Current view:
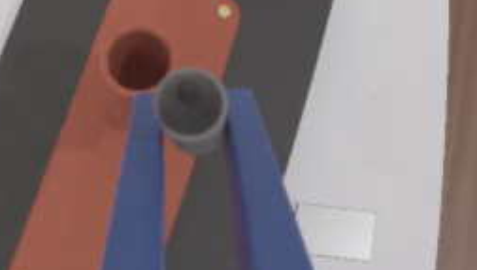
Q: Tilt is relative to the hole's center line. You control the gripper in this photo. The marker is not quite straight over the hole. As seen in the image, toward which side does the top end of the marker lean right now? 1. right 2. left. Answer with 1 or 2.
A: 2

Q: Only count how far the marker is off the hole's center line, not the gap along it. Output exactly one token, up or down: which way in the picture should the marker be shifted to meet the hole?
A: up

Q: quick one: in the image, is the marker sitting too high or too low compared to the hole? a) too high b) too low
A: b

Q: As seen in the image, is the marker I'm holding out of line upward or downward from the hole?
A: downward

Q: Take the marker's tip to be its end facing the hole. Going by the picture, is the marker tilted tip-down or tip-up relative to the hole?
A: tip-up

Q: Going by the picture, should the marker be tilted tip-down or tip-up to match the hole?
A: tip-down

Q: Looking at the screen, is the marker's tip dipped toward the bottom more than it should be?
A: No

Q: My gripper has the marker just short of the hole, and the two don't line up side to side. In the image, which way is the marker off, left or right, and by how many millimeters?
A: Right, 13 mm

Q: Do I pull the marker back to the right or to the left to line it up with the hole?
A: left
